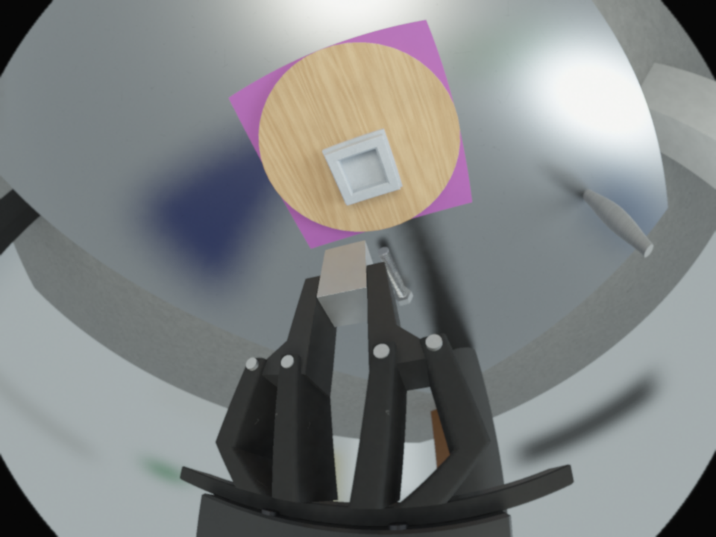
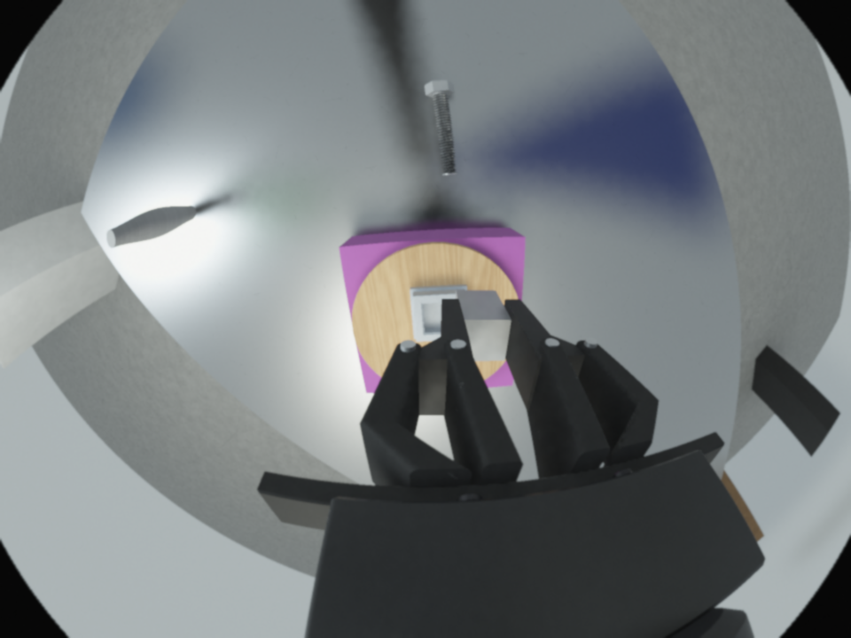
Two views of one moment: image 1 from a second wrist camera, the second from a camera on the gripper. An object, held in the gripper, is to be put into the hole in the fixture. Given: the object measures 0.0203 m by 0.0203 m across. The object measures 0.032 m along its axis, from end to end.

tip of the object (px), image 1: x=351, y=261
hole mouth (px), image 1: x=363, y=172
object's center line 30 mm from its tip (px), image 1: x=349, y=305
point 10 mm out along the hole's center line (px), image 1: x=363, y=177
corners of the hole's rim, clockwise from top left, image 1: x=338, y=161, x=375, y=149, x=387, y=183, x=352, y=194
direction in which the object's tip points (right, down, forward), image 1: [0.01, -0.63, 0.78]
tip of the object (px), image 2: x=474, y=308
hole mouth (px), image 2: x=440, y=318
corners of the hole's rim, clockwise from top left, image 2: x=422, y=304, x=456, y=302, x=456, y=332, x=424, y=333
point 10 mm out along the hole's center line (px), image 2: x=440, y=325
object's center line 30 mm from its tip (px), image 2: x=484, y=338
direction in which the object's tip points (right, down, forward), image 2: [0.01, -0.45, 0.89]
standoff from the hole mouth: 45 mm
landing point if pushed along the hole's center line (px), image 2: x=463, y=279
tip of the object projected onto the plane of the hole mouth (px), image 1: x=353, y=217

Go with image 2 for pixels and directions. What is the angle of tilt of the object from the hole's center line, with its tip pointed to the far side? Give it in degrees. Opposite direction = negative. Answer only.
-1

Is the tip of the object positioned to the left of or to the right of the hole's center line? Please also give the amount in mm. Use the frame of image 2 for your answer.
right, 21 mm

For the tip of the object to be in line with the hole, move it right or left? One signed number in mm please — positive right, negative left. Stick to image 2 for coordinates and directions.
-21

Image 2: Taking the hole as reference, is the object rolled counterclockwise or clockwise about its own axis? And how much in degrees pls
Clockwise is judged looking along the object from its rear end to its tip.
clockwise, 3°

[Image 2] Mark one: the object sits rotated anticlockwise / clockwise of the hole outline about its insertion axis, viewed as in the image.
clockwise

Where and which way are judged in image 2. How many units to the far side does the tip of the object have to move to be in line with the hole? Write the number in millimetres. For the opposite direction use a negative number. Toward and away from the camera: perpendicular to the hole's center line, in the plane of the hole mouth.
24

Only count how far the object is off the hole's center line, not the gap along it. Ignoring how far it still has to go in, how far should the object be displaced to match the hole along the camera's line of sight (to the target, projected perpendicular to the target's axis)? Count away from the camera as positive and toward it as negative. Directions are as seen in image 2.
+24 mm

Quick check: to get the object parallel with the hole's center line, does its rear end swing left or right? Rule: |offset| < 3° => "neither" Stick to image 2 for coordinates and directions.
neither
